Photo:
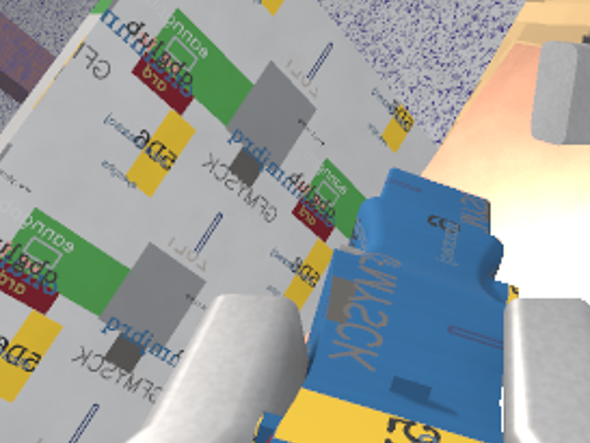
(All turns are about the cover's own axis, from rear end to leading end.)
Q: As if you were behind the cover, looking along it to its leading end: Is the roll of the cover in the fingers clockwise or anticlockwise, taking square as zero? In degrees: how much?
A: 20° clockwise
